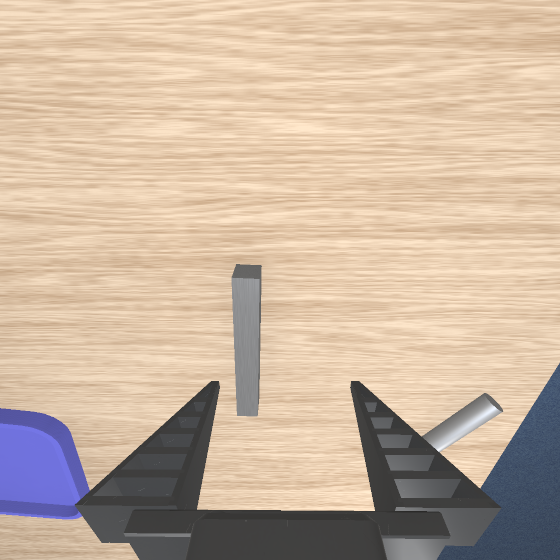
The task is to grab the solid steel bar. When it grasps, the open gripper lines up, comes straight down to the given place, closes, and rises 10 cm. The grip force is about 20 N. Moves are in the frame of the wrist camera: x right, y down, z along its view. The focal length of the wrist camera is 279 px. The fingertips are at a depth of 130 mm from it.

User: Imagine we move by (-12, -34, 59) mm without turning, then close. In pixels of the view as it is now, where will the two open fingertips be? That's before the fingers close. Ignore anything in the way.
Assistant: (219, 302) and (310, 301)

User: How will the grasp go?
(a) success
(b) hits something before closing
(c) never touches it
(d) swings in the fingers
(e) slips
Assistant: c
